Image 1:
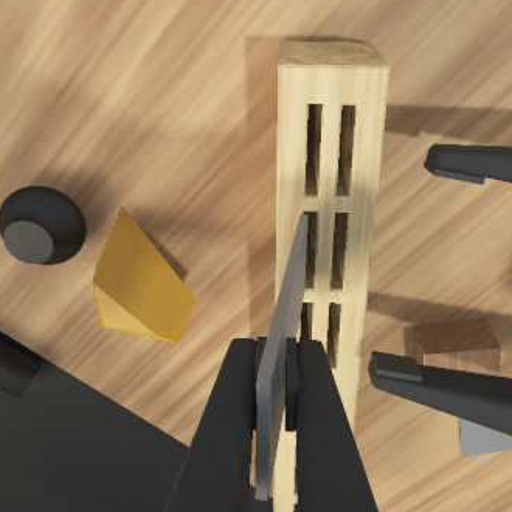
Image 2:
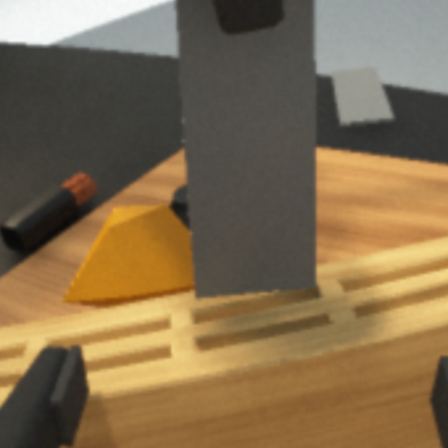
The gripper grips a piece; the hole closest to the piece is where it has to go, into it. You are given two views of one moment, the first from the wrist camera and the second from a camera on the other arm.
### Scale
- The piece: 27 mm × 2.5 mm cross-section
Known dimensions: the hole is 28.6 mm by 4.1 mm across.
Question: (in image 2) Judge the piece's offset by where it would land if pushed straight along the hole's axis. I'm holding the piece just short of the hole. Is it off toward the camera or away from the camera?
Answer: It's off away from the camera.

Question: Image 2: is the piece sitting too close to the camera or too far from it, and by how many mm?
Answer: too far from the camera, 2.3 mm

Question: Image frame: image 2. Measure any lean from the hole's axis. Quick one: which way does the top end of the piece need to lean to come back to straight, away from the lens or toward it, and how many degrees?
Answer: Toward the lens, 7°

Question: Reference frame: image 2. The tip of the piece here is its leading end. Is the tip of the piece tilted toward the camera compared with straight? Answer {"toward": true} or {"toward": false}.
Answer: {"toward": true}

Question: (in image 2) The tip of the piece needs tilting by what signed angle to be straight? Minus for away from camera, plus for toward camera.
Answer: -7°

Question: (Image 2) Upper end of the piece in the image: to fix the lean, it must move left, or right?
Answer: left
